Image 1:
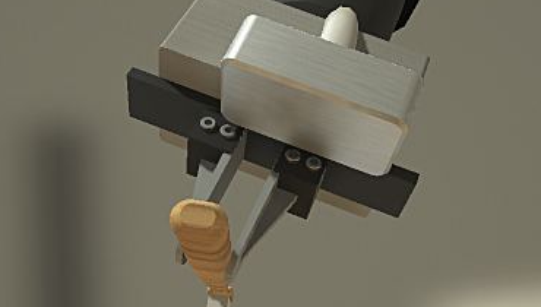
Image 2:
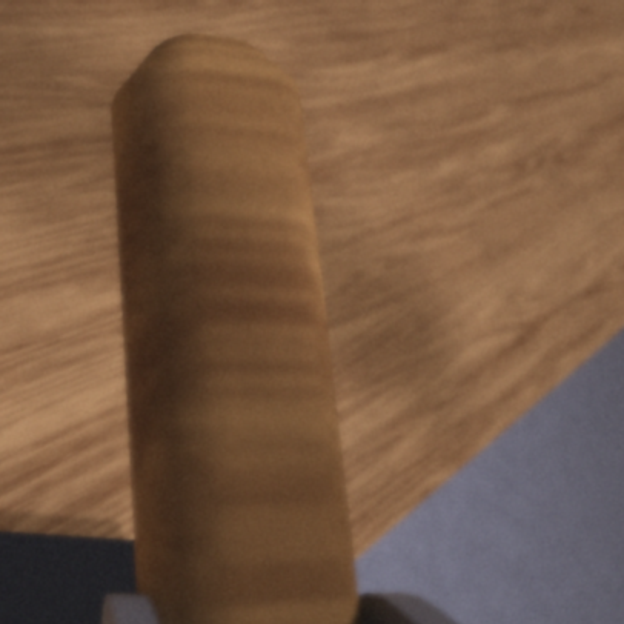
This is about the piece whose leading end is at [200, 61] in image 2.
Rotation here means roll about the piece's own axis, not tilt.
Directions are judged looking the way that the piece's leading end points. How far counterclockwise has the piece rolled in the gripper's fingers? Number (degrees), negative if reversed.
-12.8
